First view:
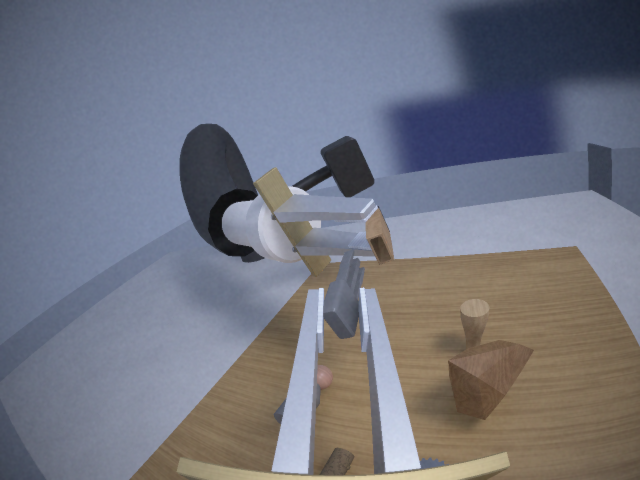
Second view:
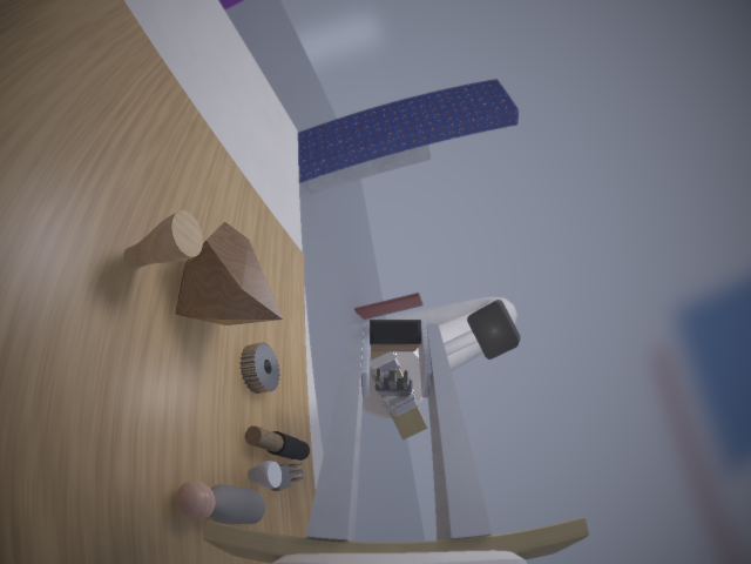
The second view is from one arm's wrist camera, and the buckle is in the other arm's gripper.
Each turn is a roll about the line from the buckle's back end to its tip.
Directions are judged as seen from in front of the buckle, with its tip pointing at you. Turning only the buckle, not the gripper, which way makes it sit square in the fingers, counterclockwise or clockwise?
Counterclockwise
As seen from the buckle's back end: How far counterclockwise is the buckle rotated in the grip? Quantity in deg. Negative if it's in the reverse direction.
29
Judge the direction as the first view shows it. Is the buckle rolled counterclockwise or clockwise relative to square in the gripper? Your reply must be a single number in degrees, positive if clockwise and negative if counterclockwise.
-29
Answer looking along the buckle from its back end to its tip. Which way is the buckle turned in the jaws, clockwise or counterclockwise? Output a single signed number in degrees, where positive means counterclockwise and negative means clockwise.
29
